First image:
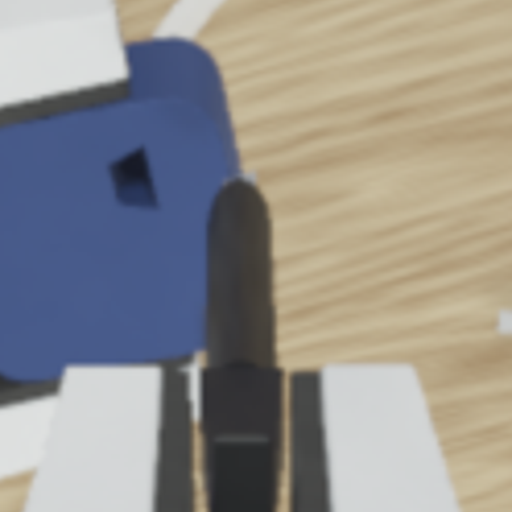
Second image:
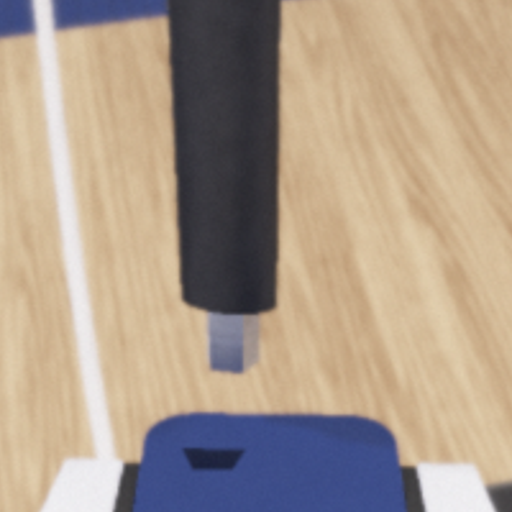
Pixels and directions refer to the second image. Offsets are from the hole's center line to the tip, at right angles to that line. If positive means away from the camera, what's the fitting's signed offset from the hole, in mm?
+9.0 mm

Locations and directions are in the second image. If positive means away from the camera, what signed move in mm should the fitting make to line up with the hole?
-9.0 mm

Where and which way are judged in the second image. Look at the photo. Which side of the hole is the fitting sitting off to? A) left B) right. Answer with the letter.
B

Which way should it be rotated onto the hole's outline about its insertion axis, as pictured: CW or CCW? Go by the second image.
CCW

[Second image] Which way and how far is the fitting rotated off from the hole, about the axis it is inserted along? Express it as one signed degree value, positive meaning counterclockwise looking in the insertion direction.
-11°
